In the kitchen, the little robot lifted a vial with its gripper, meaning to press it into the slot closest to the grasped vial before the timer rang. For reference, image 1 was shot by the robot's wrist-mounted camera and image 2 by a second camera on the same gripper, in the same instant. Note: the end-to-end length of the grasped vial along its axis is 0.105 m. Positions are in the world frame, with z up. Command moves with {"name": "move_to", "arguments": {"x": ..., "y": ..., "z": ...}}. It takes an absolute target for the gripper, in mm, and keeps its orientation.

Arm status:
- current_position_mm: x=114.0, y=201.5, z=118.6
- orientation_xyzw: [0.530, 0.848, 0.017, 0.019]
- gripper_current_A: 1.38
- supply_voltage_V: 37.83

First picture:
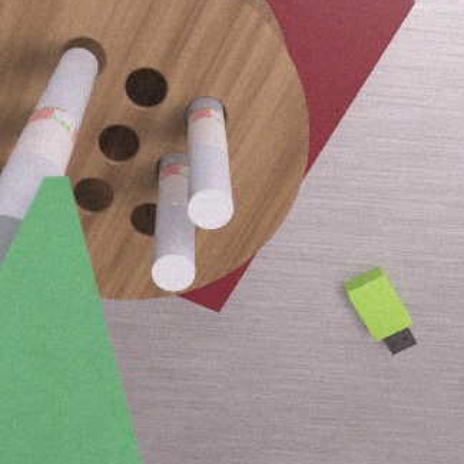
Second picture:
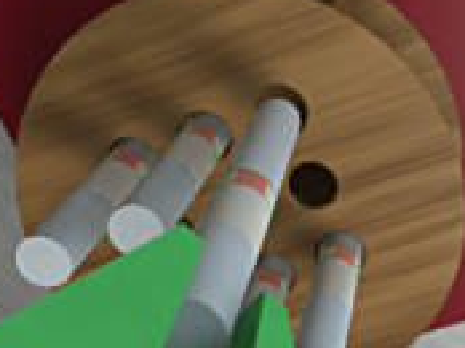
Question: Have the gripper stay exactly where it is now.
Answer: {"name": "move_to", "arguments": {"x": 114.0, "y": 201.5, "z": 118.6}}
